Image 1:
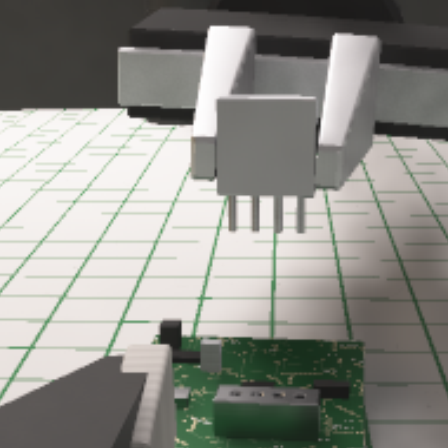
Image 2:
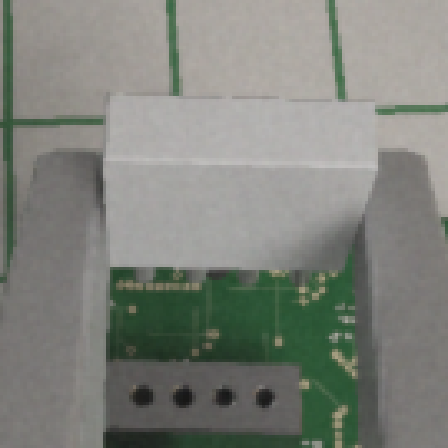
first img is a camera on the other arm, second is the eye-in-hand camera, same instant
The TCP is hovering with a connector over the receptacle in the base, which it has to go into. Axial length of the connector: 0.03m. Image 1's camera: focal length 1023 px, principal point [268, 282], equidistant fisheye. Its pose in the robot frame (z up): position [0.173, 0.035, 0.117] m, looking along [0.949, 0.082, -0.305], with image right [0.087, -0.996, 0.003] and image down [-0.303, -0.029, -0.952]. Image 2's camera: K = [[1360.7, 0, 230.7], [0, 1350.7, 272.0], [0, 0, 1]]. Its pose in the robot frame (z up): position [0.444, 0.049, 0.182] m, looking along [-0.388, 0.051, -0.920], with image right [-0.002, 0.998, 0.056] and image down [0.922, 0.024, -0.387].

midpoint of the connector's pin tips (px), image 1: [266, 231]
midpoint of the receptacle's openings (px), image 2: [203, 396]
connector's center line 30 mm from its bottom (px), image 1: [267, 97]
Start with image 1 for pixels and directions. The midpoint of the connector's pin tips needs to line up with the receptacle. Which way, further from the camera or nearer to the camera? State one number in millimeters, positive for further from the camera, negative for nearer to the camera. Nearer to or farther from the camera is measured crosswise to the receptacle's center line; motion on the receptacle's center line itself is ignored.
0.0
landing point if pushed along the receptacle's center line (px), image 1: [266, 394]
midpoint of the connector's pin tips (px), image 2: [221, 275]
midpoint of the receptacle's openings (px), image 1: [267, 394]
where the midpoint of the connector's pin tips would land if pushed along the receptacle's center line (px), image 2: [206, 396]
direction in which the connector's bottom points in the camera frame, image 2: [-0.06, 0.38, 0.92]
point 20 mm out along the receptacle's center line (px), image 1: [267, 314]
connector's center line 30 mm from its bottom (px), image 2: [241, 129]
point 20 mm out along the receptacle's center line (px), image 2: [210, 342]
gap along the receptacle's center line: 39.5 mm
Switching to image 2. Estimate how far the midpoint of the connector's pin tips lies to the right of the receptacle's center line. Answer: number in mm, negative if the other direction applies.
0.3
